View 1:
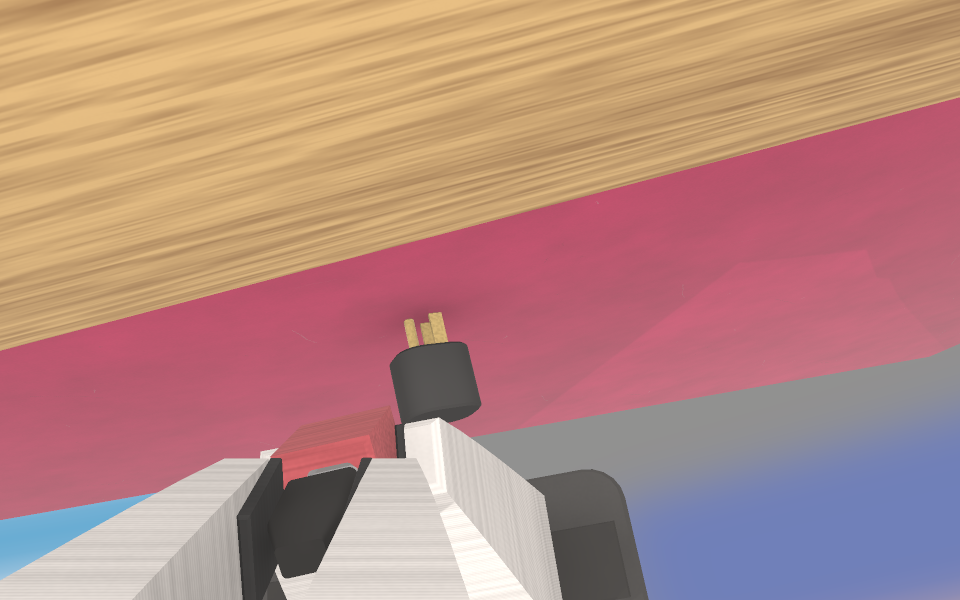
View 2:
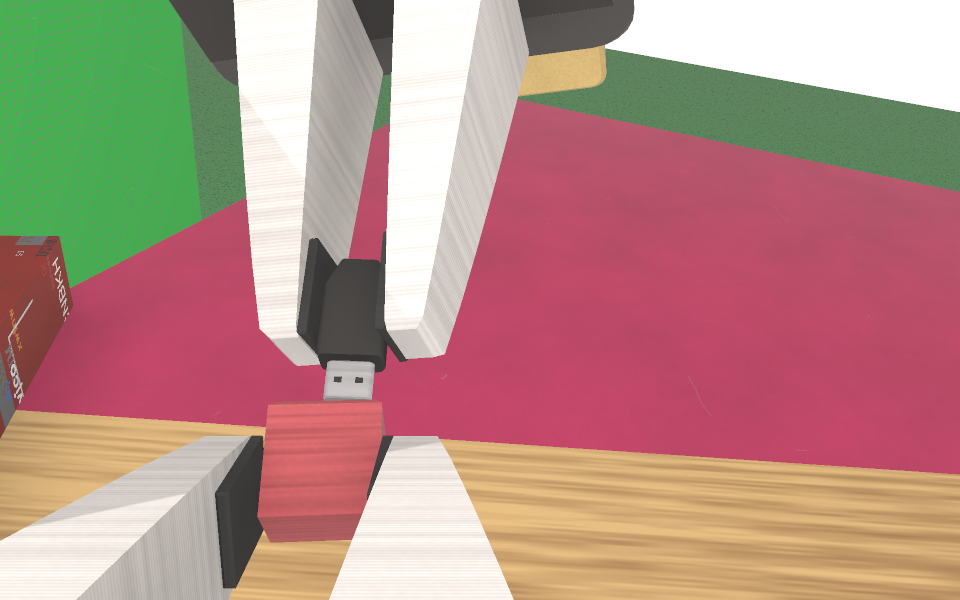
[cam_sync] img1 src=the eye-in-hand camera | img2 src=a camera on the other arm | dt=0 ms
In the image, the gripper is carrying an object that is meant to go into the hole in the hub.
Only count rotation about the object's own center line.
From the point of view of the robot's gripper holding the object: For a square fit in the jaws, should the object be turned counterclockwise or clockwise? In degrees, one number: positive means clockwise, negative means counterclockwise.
+13.6
